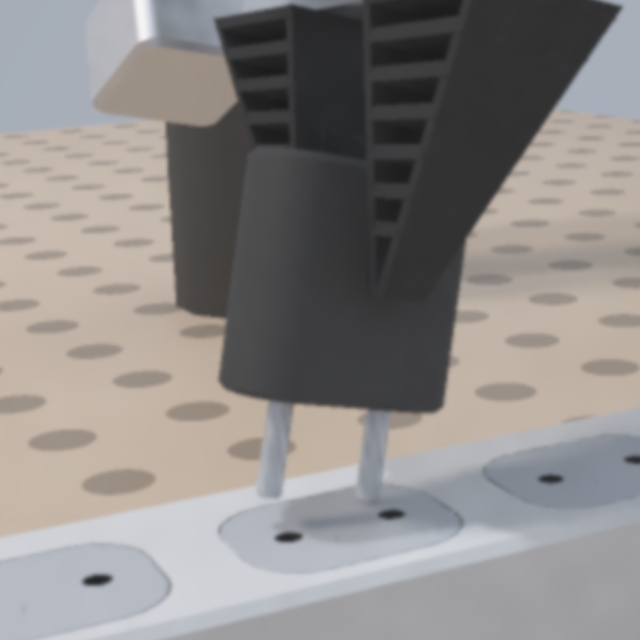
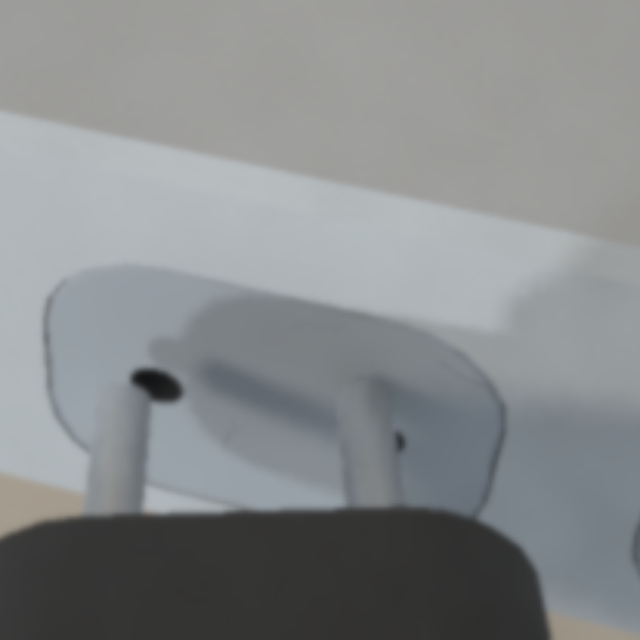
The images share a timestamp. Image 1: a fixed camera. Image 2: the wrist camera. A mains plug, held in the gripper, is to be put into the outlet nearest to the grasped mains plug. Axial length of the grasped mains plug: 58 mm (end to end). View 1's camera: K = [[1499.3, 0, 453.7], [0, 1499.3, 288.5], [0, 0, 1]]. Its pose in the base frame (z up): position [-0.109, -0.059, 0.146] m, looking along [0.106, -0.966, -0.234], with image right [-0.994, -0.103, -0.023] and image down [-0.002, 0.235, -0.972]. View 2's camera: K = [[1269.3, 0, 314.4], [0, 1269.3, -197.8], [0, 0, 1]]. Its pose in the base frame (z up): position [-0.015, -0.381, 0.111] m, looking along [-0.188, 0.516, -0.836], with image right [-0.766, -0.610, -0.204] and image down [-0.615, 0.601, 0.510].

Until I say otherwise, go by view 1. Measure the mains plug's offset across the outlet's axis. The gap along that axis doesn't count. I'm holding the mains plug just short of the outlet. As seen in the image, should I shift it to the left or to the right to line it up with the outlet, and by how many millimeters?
To the right, 3.6 mm

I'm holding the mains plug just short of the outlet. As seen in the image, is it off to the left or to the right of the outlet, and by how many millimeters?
To the left, 3.6 mm
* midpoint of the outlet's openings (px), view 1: (341, 525)
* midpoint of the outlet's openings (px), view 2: (265, 411)
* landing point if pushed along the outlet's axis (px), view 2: (253, 363)
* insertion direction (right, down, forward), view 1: [0.02, 0.97, 0.23]

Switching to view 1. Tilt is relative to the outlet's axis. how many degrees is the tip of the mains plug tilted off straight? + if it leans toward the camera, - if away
+12°
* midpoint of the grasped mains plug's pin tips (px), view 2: (244, 396)
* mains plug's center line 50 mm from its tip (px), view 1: (357, 210)
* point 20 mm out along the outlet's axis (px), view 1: (336, 413)
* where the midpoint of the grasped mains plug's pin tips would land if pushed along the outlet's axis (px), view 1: (319, 515)
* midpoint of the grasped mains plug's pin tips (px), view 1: (318, 498)
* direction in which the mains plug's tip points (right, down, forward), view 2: [-0.05, -0.43, 0.90]

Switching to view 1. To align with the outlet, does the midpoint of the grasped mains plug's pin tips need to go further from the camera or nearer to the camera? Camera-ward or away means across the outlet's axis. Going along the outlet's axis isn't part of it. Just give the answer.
nearer

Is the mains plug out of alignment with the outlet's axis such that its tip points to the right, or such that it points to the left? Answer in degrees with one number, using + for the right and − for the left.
-10
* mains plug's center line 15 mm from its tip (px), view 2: (244, 581)

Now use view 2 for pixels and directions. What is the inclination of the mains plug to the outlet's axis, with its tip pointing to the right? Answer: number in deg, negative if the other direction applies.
-13

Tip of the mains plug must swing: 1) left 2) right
2
